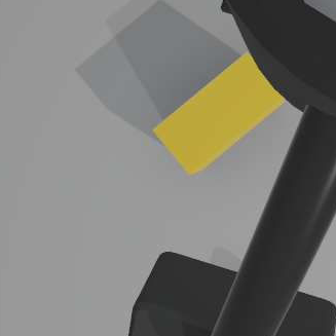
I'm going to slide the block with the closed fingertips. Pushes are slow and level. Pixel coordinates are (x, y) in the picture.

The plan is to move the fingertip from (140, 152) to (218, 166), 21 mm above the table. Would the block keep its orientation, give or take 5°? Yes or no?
No

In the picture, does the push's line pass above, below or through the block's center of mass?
Below it

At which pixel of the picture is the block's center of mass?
(223, 114)

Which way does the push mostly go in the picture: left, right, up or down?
right
